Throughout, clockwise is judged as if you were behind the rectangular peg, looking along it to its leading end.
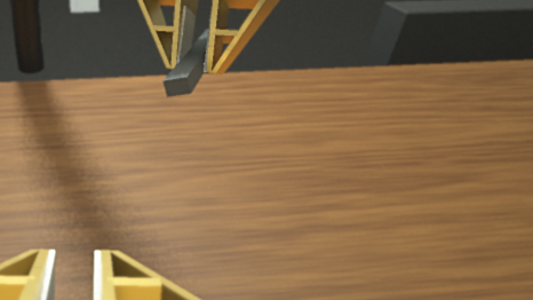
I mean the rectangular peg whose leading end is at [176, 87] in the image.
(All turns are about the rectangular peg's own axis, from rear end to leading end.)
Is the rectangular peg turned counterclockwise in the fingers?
no
